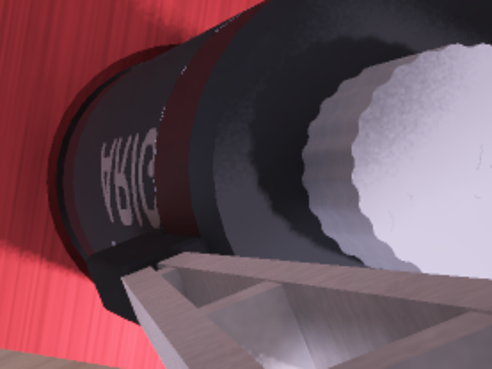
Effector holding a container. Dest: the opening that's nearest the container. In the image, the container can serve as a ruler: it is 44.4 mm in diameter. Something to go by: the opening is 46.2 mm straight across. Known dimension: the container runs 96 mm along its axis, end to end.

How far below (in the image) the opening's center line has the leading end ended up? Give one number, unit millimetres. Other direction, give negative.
0.2
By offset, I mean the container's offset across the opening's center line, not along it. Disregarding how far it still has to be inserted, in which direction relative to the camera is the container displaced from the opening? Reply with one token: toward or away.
toward
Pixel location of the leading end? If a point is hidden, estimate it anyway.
(185, 181)
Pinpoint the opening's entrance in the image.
(183, 180)
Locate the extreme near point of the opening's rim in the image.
(58, 189)
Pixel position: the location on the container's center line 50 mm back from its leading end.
(287, 175)
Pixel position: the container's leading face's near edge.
(72, 189)
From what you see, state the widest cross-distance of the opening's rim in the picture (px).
253 px
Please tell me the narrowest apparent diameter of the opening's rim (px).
250 px
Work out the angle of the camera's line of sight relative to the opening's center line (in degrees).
15°
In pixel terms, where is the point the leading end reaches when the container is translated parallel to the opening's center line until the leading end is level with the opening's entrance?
(179, 182)
